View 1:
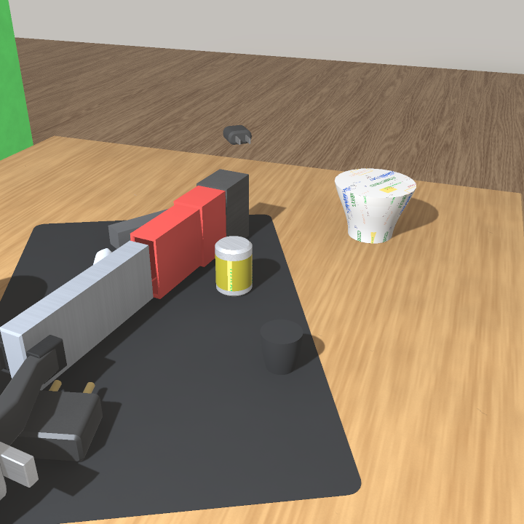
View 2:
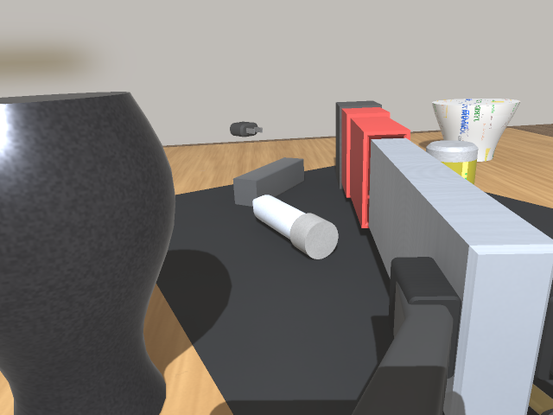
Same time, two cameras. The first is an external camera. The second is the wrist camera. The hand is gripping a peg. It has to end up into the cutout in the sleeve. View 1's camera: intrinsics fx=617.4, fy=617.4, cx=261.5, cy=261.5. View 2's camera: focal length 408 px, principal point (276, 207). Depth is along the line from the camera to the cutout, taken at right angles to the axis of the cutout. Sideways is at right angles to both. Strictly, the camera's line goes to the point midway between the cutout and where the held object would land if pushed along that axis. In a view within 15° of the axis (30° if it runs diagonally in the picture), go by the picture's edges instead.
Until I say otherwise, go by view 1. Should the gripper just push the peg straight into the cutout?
Yes. It's lined up and straight, so slide it straight in.
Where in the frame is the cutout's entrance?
(145, 266)
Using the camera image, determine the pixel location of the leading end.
(142, 268)
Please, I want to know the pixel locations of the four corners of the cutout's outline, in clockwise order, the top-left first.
(133, 237), (152, 242), (156, 295), (138, 290)
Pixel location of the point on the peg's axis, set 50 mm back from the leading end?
(95, 304)
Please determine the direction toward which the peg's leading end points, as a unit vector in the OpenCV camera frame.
[0.43, -0.43, 0.79]
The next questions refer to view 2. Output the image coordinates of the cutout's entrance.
(385, 181)
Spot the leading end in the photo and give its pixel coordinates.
(386, 183)
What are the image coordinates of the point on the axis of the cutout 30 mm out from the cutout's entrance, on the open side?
(399, 201)
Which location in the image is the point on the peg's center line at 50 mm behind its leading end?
(414, 222)
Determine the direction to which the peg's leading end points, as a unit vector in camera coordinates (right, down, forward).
[0.07, -0.32, 0.94]
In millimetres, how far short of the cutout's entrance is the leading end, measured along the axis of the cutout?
3 mm
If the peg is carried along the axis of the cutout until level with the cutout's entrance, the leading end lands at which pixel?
(385, 181)
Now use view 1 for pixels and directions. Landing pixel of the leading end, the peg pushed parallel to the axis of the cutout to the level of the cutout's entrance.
(145, 266)
